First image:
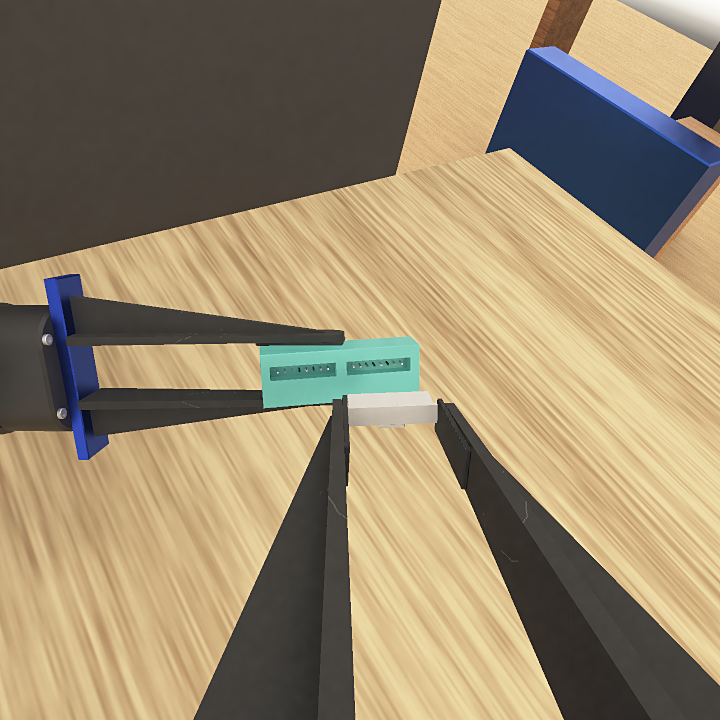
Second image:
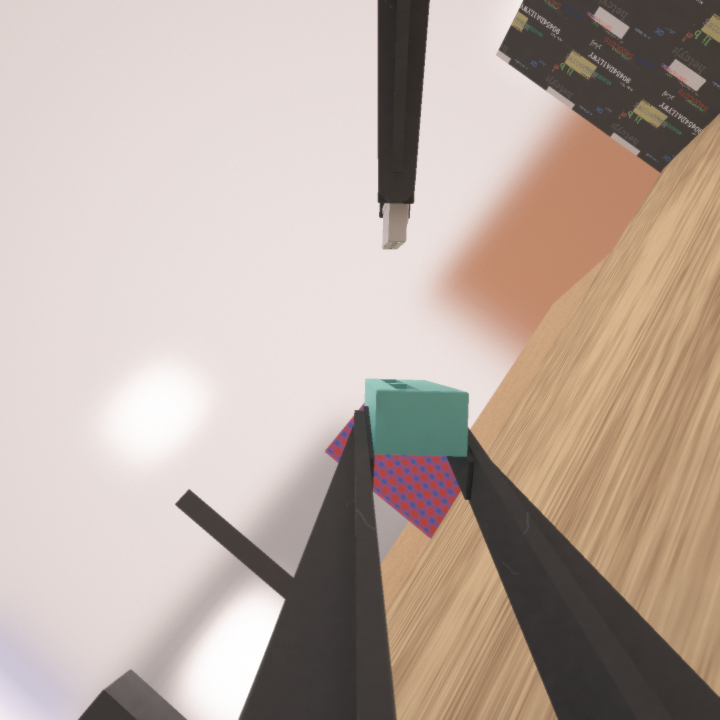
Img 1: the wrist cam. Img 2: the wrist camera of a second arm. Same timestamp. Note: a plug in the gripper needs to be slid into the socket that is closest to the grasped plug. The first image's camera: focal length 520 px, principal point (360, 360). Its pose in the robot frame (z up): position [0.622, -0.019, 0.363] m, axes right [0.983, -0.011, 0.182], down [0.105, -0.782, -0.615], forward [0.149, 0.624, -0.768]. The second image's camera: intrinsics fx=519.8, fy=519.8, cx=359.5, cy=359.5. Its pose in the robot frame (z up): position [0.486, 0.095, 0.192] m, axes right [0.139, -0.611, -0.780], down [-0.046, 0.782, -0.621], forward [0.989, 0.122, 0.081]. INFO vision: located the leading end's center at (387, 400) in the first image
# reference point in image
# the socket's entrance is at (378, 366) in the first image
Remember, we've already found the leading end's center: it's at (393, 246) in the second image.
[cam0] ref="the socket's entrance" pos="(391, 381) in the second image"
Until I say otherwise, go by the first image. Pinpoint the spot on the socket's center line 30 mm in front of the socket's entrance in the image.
(394, 388)

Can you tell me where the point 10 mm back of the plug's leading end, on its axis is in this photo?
(390, 410)

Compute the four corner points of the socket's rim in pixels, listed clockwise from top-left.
(346, 361), (410, 357), (410, 370), (346, 375)

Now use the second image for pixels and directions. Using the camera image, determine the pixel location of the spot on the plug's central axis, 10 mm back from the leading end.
(394, 214)

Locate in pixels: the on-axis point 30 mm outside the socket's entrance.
(394, 293)

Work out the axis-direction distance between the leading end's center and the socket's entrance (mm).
44.9 mm

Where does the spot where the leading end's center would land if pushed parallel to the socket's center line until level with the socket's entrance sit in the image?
(388, 381)

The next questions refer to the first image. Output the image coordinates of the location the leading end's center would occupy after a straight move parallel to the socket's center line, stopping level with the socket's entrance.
(365, 364)

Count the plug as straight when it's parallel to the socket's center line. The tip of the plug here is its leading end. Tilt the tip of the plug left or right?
Left

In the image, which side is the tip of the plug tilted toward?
Right

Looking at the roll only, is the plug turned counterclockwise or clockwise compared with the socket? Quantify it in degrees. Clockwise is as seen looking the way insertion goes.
0°

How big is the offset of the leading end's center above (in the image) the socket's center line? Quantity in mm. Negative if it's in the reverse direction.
1.3

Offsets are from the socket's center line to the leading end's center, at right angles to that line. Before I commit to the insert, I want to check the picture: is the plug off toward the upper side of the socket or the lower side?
It's off toward the upper side in the picture.

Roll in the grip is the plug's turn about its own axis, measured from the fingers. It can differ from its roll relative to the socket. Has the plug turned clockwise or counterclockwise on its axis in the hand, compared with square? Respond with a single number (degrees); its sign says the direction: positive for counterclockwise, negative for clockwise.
5

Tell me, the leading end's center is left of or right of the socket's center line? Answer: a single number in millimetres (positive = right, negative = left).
-5.8

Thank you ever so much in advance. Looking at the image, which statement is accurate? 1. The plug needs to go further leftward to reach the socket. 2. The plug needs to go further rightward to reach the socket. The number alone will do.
2

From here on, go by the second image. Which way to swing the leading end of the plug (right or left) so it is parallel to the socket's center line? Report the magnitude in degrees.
0°

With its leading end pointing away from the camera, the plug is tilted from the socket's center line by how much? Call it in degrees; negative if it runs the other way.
7
